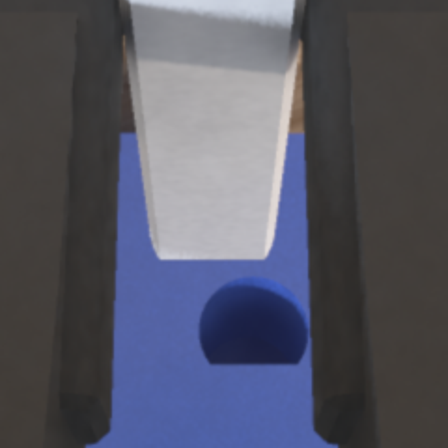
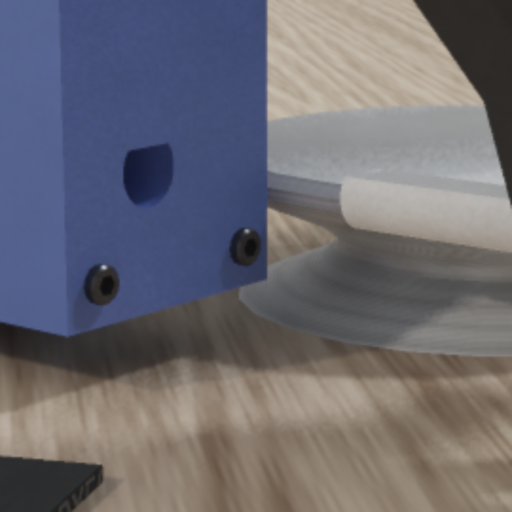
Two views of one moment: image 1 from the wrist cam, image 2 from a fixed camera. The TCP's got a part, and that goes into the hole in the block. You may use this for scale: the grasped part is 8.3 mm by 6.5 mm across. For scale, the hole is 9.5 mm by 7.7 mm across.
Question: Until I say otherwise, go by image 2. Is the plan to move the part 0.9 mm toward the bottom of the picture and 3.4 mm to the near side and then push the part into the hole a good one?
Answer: Yes. It's already straight, so go ahead.
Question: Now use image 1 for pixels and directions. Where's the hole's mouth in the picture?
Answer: (253, 330)
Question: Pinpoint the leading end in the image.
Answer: (212, 225)
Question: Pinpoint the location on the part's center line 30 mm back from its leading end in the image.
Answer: (212, 28)
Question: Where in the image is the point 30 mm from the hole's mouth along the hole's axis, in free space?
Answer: (265, 222)
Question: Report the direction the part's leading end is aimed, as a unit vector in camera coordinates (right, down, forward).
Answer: [0.00, 0.44, 0.90]
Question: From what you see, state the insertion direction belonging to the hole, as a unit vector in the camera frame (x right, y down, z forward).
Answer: [0.00, 0.44, 0.90]
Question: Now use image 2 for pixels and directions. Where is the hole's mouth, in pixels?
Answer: (148, 170)
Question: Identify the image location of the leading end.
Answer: (361, 192)
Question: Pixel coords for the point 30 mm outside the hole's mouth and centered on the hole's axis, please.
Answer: (344, 198)
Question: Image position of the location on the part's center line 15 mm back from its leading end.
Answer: (471, 208)
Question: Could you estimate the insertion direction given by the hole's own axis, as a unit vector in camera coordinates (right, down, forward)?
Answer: [-0.77, -0.16, 0.62]
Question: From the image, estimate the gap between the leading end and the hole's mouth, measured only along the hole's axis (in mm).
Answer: 29.9 mm
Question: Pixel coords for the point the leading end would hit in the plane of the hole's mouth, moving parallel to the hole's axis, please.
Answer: (167, 165)
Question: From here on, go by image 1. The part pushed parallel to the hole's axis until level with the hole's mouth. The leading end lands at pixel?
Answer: (212, 332)
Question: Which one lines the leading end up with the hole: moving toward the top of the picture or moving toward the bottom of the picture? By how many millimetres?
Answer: up, 0.1 mm
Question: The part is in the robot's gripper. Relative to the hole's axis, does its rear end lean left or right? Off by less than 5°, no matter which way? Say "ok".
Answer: ok
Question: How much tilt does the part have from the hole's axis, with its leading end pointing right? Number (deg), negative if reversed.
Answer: 0
